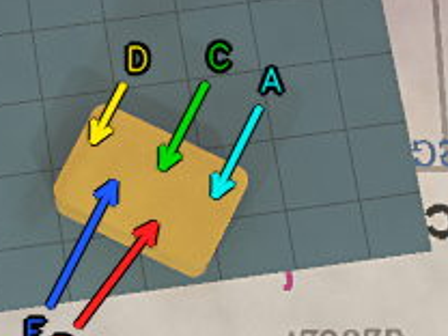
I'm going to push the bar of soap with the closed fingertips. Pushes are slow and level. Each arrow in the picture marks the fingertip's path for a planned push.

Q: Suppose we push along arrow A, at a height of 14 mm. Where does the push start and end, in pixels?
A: From (258, 108) to (215, 194)

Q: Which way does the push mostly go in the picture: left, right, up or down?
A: down

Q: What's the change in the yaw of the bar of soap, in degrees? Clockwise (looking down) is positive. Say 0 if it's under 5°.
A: 20
